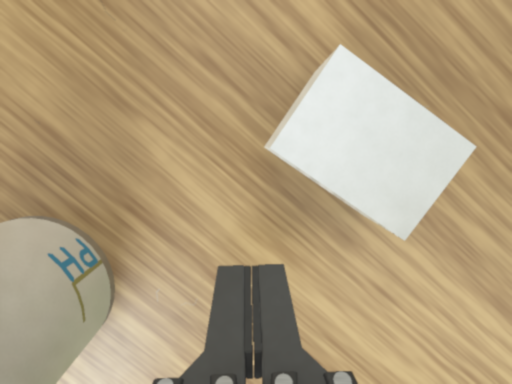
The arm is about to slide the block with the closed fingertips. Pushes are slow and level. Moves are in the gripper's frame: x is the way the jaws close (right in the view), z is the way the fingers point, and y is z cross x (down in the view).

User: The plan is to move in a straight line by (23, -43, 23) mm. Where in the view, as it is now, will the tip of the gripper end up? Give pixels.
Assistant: (310, 151)

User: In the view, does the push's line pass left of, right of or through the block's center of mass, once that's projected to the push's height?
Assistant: Left of it

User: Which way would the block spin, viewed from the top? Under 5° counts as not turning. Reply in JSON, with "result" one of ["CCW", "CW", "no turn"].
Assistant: {"result": "CW"}

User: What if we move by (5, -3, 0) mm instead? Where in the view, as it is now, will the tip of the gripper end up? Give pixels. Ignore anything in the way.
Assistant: (265, 274)
